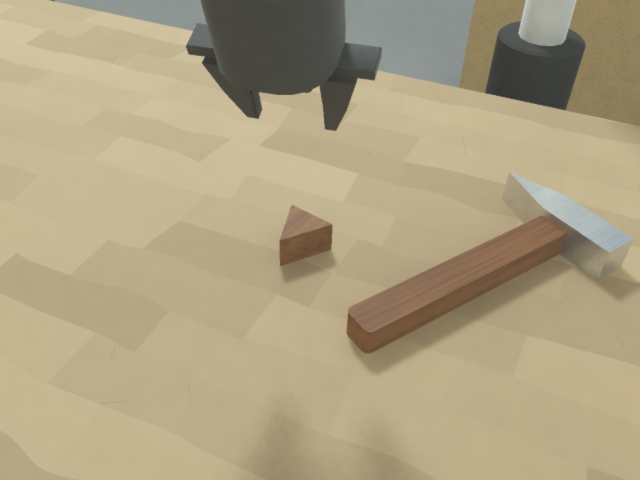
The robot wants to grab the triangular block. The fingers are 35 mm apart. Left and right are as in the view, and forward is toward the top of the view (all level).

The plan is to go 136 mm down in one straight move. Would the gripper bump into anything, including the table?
Yes
